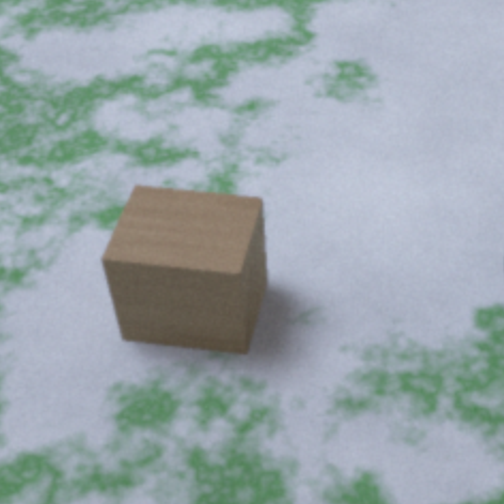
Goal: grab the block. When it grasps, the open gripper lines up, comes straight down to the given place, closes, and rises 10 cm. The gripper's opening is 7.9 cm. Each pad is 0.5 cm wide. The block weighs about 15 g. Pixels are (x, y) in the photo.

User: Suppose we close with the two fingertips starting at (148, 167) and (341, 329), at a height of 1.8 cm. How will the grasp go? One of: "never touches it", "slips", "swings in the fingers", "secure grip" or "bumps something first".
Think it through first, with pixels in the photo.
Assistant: Way in: clear.
The fingers overlap it by 1.0 cm from their tips.
They meet a corner or a slope.
That's too steep for friction to hold.
Answer: slips
